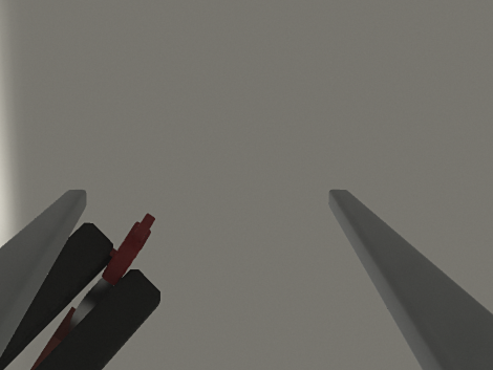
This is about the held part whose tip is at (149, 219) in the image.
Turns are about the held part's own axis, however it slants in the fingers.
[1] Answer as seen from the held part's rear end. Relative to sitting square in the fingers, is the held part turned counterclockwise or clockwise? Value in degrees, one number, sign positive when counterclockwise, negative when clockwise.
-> -14.5

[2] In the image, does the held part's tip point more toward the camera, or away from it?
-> toward
